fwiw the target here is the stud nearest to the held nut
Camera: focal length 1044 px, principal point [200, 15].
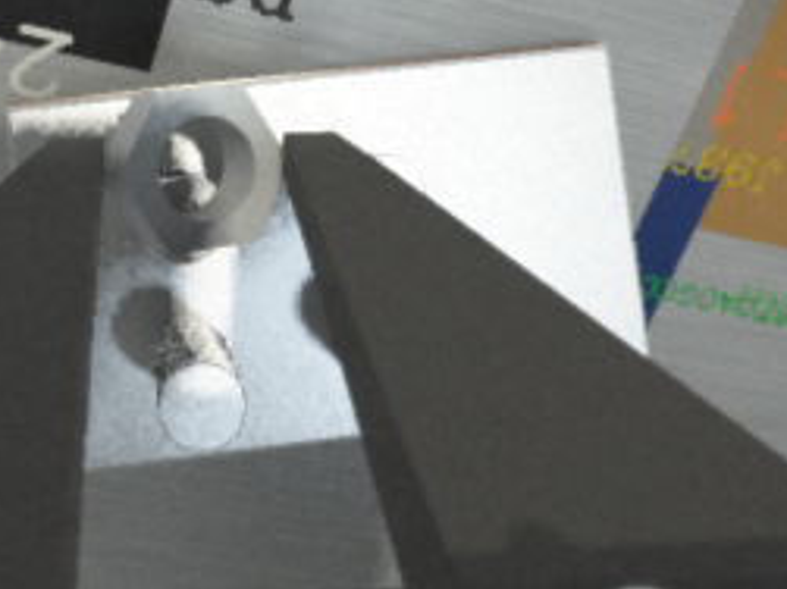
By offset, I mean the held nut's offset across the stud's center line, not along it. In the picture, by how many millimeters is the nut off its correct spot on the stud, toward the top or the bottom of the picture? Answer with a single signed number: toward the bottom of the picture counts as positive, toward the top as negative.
-8 mm
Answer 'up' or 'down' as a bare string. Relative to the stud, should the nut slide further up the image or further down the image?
down
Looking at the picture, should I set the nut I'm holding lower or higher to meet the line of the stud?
lower
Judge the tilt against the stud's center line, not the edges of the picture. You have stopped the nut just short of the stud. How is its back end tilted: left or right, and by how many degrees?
Right, 18°
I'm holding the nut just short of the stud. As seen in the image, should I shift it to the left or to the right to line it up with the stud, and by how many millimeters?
To the right, 1 mm
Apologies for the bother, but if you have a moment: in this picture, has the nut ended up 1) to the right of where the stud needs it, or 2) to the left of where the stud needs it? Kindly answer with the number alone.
2
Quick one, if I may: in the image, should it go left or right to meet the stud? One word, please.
right
